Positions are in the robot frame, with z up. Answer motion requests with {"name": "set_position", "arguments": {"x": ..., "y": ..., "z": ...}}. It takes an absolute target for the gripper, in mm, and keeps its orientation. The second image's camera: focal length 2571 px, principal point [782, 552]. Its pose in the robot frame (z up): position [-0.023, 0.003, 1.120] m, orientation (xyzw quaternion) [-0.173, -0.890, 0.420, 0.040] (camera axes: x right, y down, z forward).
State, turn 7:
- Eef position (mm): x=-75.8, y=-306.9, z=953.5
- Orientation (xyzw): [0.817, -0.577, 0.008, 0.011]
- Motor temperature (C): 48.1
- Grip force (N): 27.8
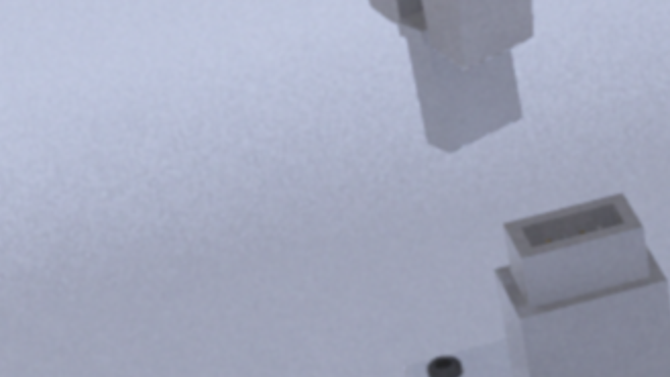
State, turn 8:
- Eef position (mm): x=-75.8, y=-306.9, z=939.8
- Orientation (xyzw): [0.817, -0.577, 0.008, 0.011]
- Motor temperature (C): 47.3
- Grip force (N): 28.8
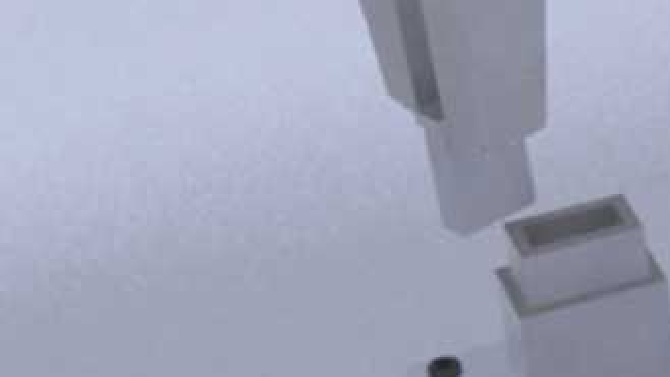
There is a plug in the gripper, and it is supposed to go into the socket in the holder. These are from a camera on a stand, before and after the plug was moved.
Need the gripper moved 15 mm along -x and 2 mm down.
{"name": "set_position", "arguments": {"x": -90.8, "y": -306.9, "z": 937.8}}

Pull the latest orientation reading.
[0.817, -0.577, 0.008, 0.011]

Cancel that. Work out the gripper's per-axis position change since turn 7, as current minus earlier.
x=0.0, y=0.0, z=-13.7
